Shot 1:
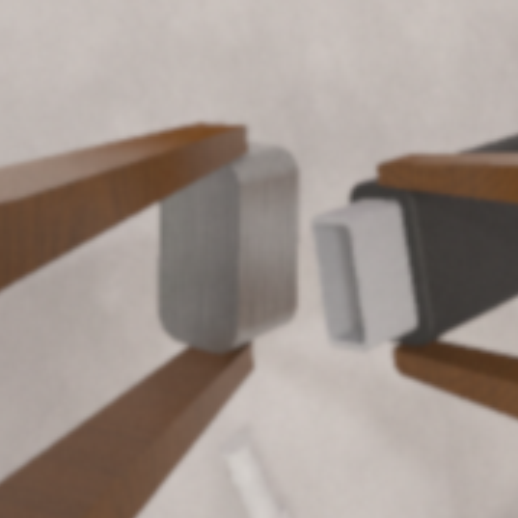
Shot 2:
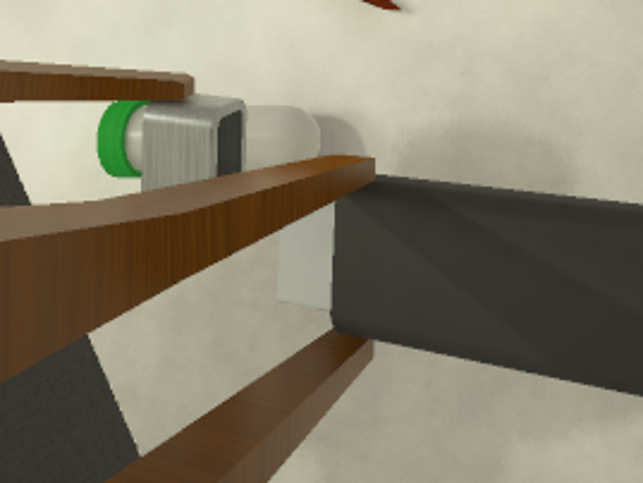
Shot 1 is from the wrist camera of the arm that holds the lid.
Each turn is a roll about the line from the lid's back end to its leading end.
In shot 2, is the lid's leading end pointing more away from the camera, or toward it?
toward
